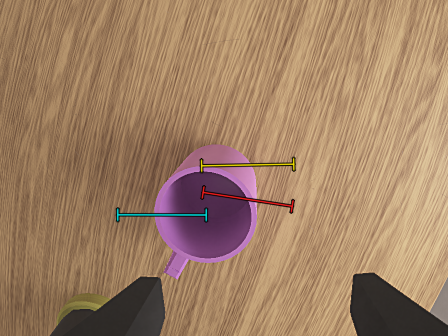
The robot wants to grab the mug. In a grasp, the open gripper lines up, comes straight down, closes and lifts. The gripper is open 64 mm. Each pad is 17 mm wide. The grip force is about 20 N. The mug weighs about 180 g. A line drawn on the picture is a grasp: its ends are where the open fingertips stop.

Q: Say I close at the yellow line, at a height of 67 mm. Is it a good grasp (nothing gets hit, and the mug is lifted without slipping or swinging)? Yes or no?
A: No
